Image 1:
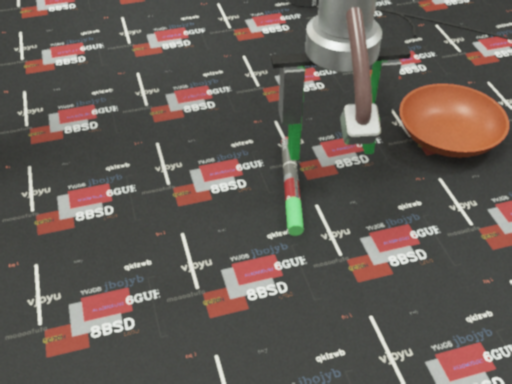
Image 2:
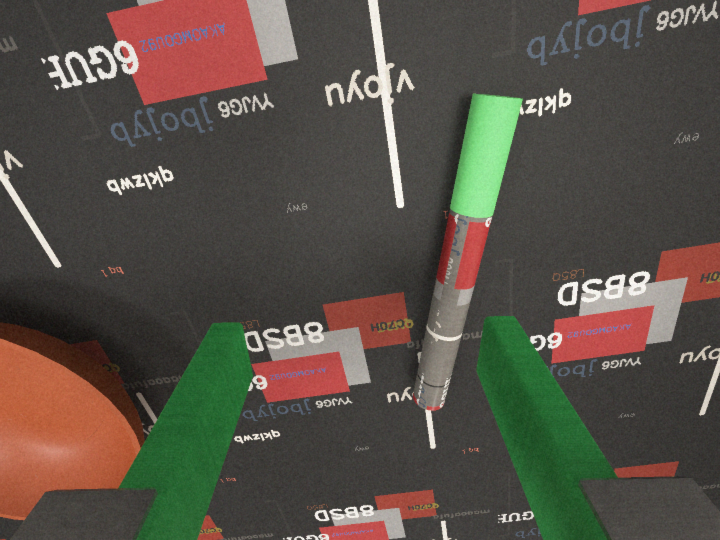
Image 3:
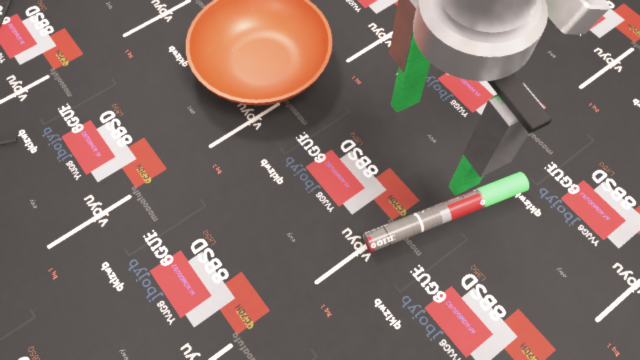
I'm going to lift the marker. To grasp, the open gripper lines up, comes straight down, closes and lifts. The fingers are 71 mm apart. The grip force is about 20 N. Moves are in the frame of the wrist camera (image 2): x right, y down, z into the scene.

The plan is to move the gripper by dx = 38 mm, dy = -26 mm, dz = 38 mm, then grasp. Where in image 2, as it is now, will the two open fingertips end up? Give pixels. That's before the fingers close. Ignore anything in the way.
[369, 265] and [542, 261]

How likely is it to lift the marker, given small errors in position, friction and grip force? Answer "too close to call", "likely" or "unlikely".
too close to call

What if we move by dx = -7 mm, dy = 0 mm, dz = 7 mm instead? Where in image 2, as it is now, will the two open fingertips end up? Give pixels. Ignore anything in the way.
[234, 343] and [450, 338]

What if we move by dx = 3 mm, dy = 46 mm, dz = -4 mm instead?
[255, 504] and [492, 499]

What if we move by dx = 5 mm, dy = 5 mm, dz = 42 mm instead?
[290, 339] and [458, 335]

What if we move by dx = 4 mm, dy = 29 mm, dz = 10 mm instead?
[271, 427] and [482, 422]

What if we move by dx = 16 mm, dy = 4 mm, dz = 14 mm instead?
[306, 351] and [510, 347]
